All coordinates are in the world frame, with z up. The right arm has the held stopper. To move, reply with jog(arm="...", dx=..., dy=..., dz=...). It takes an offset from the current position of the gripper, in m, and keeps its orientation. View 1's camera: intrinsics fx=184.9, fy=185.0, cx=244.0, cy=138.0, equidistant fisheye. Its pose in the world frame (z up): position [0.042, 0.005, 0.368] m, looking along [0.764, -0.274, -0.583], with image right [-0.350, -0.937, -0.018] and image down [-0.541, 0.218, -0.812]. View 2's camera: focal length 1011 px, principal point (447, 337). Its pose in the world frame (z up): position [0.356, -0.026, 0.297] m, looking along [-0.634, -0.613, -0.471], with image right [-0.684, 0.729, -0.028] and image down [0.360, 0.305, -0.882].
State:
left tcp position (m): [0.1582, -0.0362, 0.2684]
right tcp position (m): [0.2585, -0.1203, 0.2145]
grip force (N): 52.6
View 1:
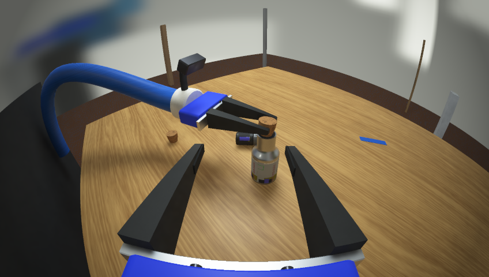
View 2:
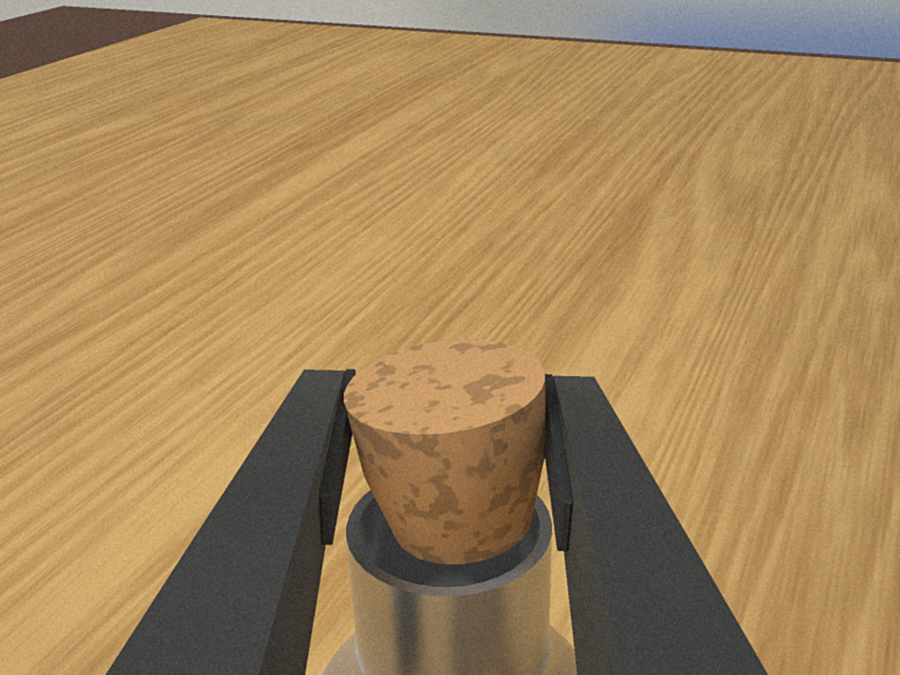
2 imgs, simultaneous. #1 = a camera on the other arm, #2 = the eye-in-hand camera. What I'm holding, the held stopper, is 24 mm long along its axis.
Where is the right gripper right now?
[0.2585, -0.1203, 0.2145]

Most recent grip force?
52.6 N

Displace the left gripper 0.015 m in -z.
jog(arm="left", dx=0.0000, dy=0.0000, dz=-0.0150)
